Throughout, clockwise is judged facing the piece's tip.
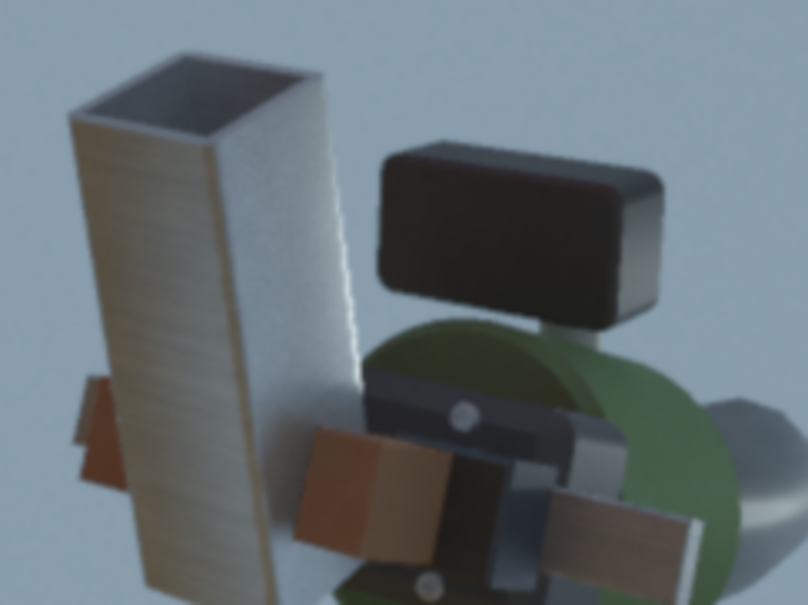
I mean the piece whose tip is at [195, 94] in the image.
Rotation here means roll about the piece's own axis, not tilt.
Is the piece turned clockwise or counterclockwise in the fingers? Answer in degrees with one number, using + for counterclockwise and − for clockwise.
-4.2

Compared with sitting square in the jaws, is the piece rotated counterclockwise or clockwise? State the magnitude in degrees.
4.2 deg clockwise
